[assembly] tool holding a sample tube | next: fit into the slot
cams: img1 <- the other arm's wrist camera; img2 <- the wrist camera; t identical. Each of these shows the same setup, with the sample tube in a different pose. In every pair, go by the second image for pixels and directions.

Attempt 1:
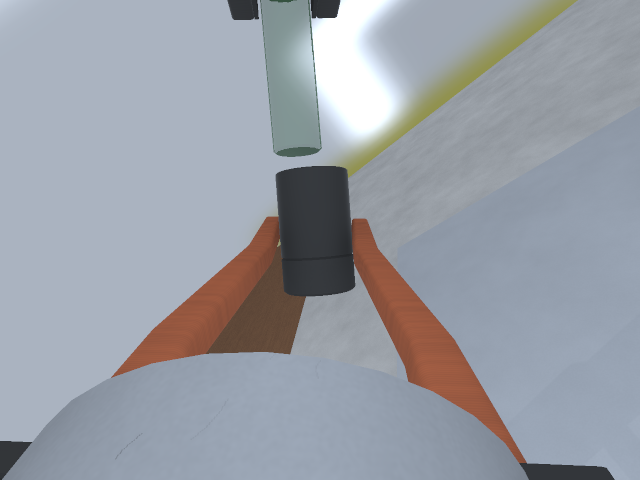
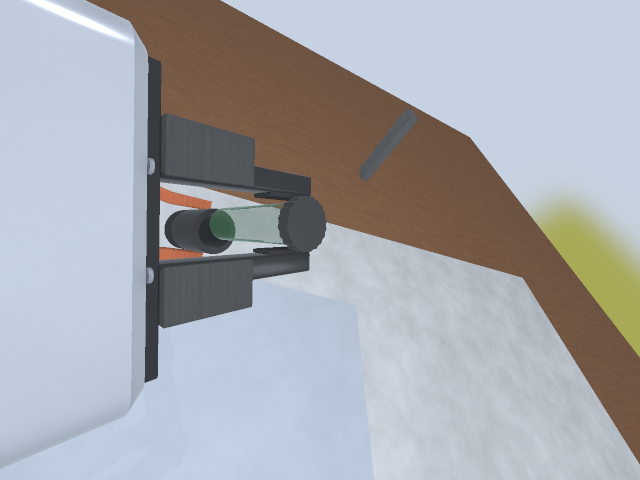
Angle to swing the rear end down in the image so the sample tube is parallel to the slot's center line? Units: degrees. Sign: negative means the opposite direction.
1

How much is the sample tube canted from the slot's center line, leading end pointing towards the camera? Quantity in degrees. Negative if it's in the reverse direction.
-1

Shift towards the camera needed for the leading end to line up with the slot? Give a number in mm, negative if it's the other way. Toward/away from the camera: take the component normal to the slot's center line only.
1

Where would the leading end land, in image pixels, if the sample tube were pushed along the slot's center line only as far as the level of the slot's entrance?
(217, 223)

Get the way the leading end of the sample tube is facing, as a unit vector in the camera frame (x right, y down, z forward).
[-0.72, -0.01, 0.69]

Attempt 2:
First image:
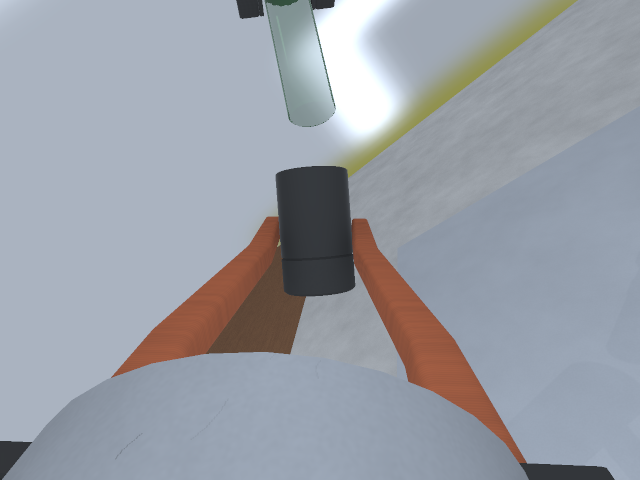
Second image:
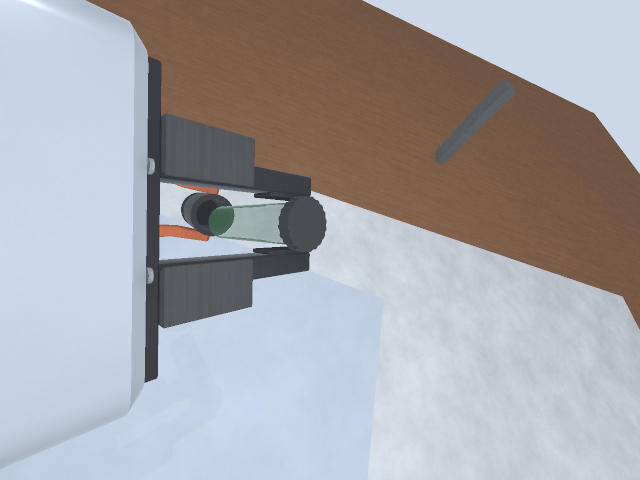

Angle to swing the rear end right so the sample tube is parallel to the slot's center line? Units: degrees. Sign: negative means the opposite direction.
-15

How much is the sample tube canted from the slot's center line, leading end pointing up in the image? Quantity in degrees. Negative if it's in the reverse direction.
-5

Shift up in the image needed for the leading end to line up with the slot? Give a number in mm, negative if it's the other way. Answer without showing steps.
3

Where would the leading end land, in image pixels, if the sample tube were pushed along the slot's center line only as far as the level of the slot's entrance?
(214, 218)

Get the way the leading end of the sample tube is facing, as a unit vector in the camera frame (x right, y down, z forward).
[-0.73, -0.02, 0.68]

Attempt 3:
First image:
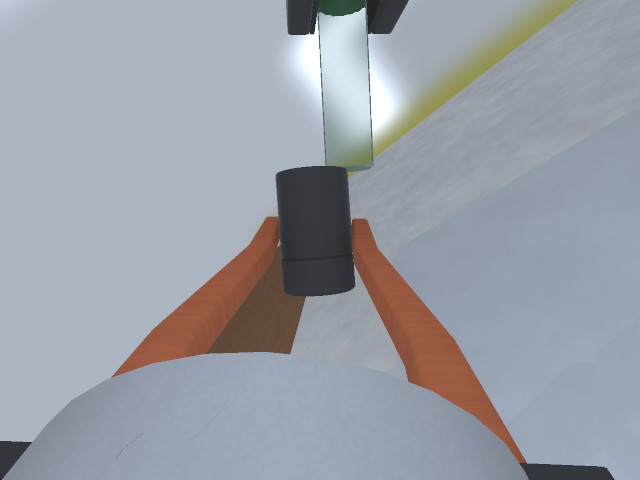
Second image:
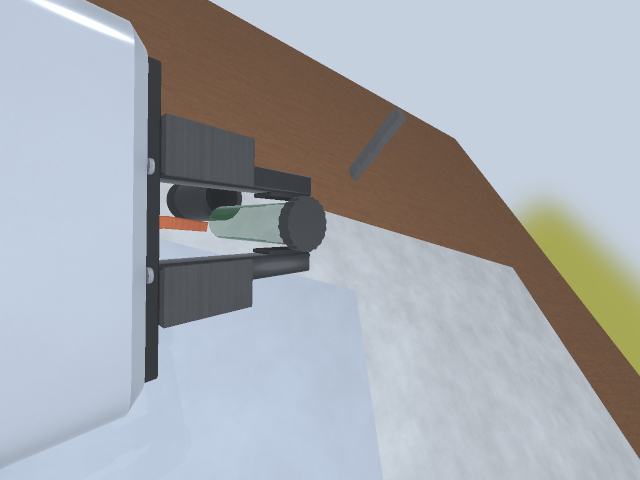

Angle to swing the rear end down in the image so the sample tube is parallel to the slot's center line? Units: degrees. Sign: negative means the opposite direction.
-1

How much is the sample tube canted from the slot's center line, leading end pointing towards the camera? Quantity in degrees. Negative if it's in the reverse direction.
-2

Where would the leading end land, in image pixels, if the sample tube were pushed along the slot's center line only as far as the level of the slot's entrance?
(222, 222)

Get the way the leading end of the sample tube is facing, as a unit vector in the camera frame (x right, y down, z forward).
[-0.73, -0.02, 0.68]

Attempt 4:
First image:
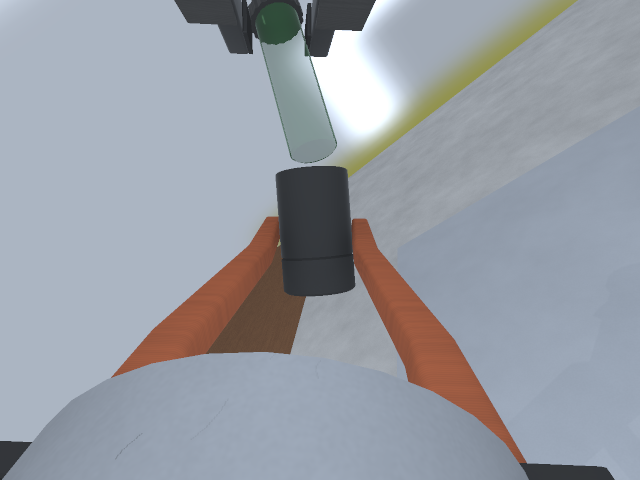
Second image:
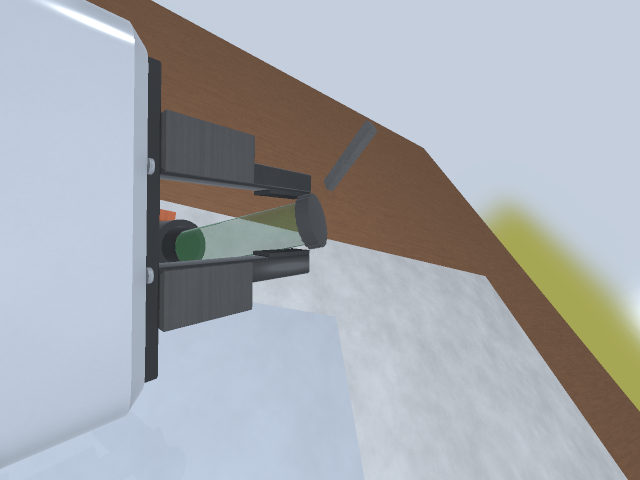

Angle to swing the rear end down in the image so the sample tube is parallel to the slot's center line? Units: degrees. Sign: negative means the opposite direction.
10

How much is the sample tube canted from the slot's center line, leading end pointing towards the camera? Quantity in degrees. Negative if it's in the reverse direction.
17

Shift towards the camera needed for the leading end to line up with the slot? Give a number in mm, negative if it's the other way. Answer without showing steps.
-1

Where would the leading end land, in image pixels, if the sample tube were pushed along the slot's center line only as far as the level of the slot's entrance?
(180, 249)

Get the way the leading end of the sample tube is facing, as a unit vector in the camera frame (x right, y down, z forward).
[-0.93, 0.20, 0.31]

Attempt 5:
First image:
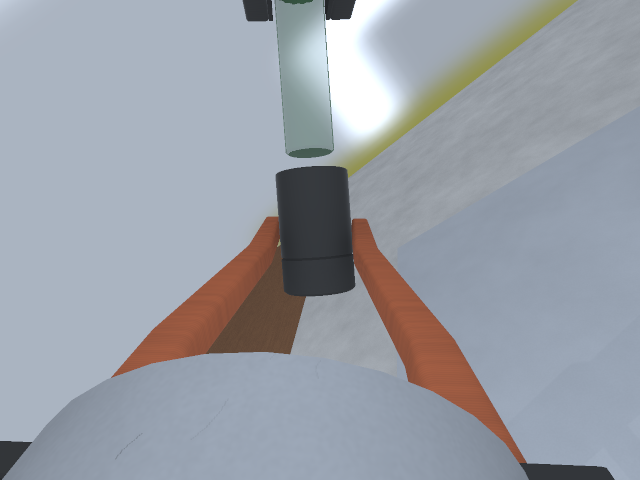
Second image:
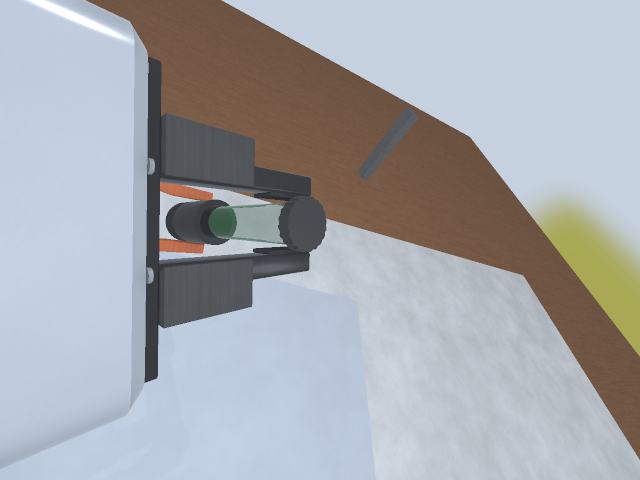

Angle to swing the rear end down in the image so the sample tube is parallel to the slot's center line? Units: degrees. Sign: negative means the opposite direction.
0

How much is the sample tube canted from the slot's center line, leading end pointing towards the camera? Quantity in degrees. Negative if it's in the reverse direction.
0

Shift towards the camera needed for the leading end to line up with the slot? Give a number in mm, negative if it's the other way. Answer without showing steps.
0

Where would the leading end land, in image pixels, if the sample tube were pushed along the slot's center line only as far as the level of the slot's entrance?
(216, 222)

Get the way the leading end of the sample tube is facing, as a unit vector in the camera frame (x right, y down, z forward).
[-0.73, -0.02, 0.68]
